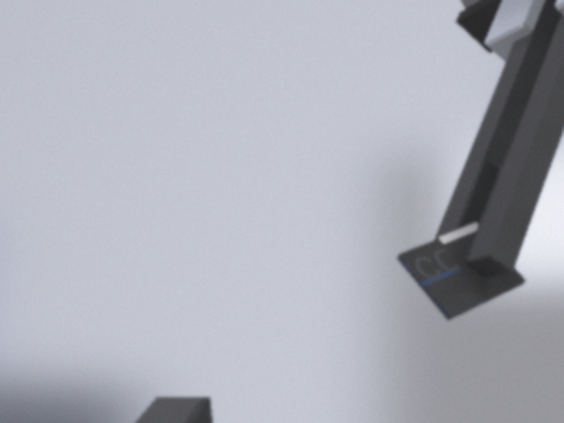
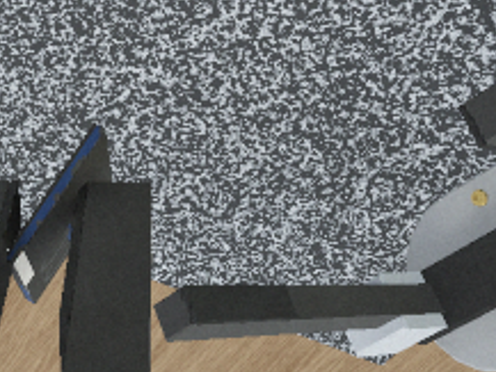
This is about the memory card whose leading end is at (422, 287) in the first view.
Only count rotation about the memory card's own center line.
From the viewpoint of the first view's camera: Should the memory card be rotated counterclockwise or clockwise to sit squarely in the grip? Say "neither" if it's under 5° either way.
Clockwise
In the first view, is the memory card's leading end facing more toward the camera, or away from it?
Toward
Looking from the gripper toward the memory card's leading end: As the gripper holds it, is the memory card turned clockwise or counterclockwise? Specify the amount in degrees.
Clockwise, 32°
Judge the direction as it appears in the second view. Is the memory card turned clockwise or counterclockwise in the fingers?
Clockwise
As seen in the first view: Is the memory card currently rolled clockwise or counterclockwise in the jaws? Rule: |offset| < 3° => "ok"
Counterclockwise
